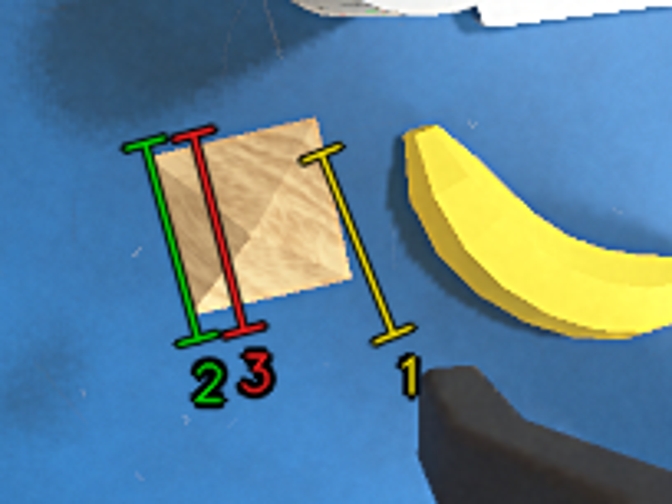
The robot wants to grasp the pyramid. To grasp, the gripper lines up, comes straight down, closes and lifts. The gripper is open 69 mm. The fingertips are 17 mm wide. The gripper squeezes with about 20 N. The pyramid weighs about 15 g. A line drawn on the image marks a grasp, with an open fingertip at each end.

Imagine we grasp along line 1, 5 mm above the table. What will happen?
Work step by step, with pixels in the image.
Open fingertips: (321, 153) and (393, 334)
Way in: a finger hits the pyramid at (294, 155).
Answer: A finger hits the pyramid on the way in.
